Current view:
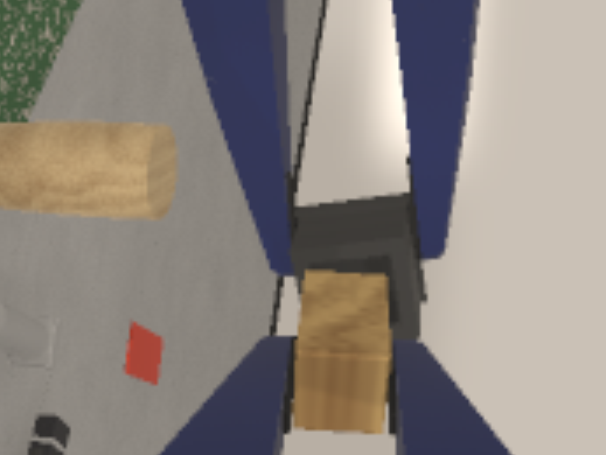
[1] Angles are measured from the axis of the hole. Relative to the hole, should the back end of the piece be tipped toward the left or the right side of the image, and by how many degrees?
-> Toward the left side, 4 degrees
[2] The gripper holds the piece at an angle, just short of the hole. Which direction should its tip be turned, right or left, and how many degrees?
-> Right, 4 degrees
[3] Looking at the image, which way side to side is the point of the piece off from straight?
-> Left
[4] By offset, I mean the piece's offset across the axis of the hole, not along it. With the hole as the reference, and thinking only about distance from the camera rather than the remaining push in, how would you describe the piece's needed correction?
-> Further from the camera
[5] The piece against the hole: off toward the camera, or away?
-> toward the camera
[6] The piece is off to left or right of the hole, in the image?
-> Left
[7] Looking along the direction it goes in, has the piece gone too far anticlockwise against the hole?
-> No
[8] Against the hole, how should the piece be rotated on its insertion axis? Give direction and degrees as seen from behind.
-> Anticlockwise 14°
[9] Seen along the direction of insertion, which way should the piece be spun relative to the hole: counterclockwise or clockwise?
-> It should be spun counterclockwise.
